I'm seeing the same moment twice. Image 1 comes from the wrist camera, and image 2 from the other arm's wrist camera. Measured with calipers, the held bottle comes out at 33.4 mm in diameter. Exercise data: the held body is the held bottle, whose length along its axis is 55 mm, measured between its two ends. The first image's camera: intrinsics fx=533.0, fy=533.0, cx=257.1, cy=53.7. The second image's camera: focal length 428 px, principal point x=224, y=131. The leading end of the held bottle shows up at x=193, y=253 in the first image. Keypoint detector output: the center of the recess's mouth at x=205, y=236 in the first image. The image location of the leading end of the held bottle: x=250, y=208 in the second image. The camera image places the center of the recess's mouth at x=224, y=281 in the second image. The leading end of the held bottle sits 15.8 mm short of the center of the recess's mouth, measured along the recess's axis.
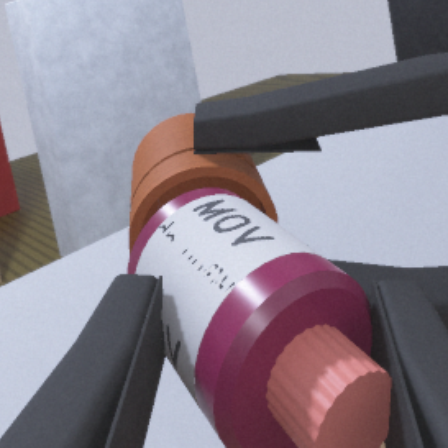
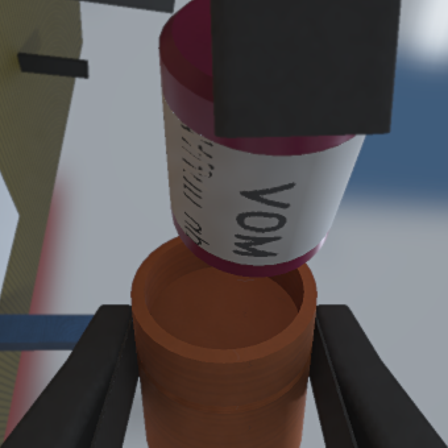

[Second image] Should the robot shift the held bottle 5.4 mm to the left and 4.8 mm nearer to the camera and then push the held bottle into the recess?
Not yet. Tilt the held bottle's back end 3° to the left and 21° further from the camera, pivoting on its leading end. Then make that move, and slide it straight in.
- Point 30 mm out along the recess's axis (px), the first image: x=221, y=313
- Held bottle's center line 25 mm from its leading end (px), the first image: x=249, y=312
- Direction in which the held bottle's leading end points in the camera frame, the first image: [-0.54, -0.15, 0.83]
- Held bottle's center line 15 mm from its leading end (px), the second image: x=256, y=161
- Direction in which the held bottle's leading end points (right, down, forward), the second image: [-0.04, 0.72, 0.69]
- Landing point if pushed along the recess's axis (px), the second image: x=248, y=267
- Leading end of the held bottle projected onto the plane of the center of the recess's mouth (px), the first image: x=187, y=218
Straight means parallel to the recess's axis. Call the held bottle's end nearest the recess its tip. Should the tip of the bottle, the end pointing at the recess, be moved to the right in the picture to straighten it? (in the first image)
Yes
